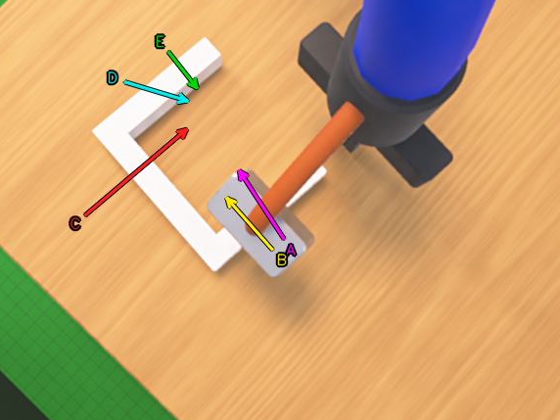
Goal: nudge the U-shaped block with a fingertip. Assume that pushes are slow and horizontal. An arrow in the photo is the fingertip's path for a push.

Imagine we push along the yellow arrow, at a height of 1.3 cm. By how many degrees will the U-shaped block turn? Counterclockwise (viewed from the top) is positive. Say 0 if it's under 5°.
0
